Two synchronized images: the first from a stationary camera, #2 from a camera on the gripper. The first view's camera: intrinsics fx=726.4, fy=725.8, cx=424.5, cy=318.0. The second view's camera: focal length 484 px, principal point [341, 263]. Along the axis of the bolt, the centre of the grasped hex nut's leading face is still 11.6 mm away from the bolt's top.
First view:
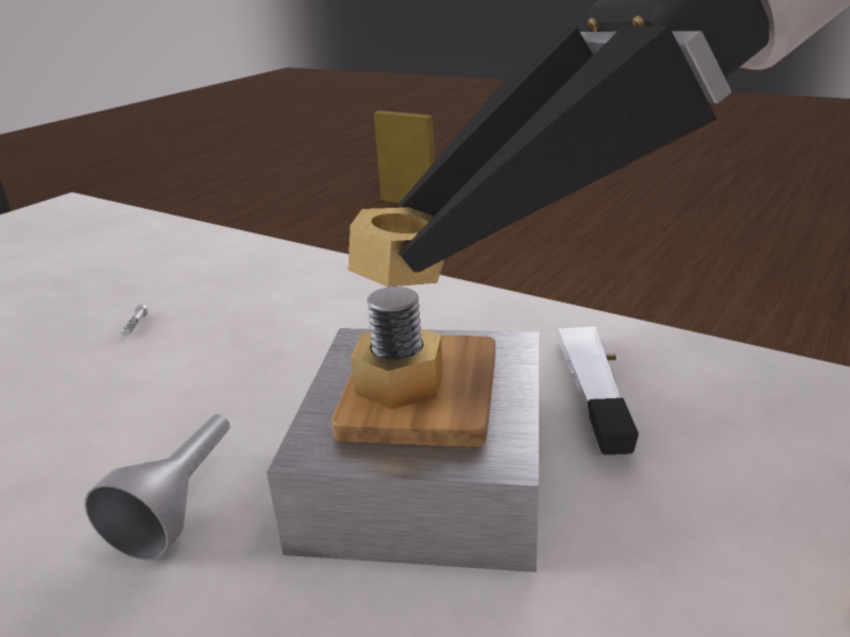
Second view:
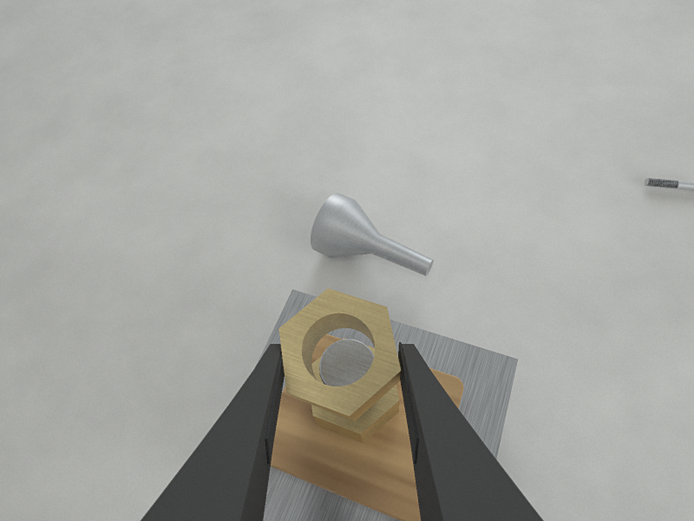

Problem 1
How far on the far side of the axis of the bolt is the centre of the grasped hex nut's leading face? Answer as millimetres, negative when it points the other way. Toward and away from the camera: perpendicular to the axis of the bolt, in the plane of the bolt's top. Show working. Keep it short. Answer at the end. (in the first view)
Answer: The first view: bottom at [396, 267], bolt at [392, 296]
The second view: bottom at [344, 360], bolt at [347, 364]
Let g be the gap along the axis, d the offset away from the first view's camera, and s the offset to the right in the first view
s ≈ 2.5 mm
In the first view it looks 10.6 mm out along the axis: 0.9 g + 0.43 d = 10.6
In the second view it looks -0.5 mm across the axis (right is positive): 0.93 d - 0.38 s = -0.5
Solving: g = 11.5 mm, d = 0.5 mm
Answer: 0.5
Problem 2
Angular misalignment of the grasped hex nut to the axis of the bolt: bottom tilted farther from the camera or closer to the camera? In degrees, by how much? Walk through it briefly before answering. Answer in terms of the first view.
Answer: Bottom at [396, 267]
10 mm back along its center line: [399, 241]
If it were straight, that would be at [394, 241]
The difference has a component of 0.0 px farther from the camera
At about 1.03 px/mm, that's 0.0 / 1.03 = 0.0 mm
Its top leans asin(0.0 / 10) = 0° that way
Answer: 0°
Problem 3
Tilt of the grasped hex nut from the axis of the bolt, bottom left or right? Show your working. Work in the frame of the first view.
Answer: Bottom at [396, 267]
10 mm back along its center line: [399, 241]
If it were straight, that would be at [394, 241]
The difference has a component of 4.2 px right
At about 2.8 px/mm, that's 4.2 / 2.8 = 1.5 mm
Its top leans asin(1.5 / 10) = 9° that way, so its bottom points left
Answer: Left
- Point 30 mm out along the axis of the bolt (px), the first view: [386, 220]
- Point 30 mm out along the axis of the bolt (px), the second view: [338, 329]
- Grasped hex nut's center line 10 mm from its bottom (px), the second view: [340, 353]
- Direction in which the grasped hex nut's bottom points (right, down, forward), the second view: [0.11, 0.38, 0.92]
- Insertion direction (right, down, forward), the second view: [0.09, 0.51, 0.85]
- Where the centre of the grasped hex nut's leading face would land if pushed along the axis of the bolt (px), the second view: [347, 372]
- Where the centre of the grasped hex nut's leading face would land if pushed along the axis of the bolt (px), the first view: [399, 295]
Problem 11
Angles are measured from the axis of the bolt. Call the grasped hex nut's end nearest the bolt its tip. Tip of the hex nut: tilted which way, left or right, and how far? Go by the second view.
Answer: 3° to the right
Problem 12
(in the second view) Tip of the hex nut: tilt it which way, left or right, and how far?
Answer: 3° to the left
